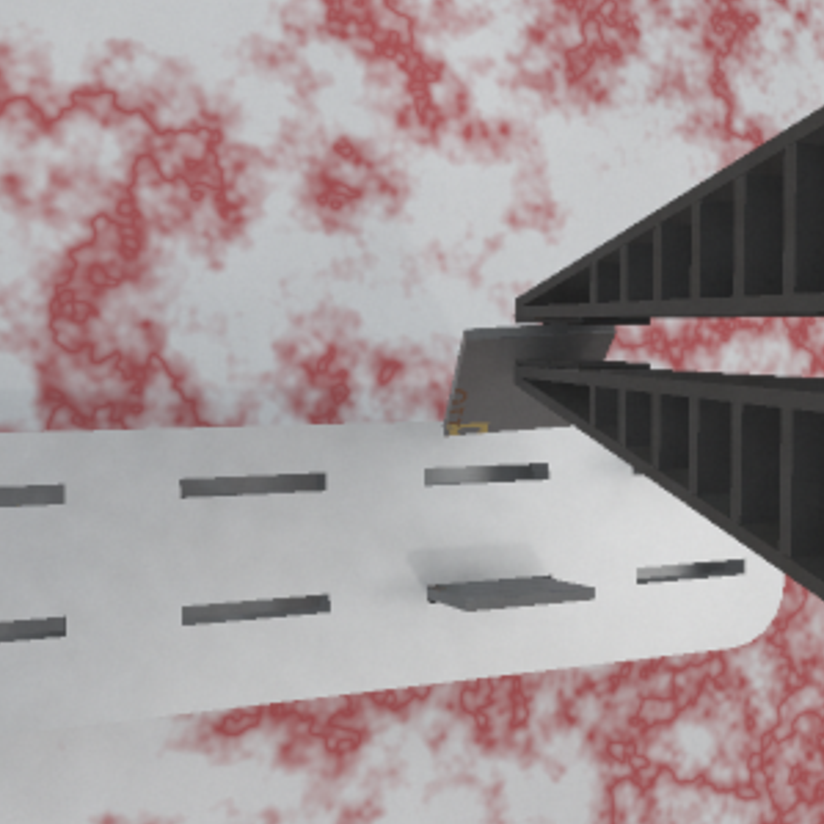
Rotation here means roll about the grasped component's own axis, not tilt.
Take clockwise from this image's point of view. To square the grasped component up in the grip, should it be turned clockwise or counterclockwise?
clockwise

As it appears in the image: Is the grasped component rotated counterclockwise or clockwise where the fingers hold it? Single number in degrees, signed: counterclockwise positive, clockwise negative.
4.4
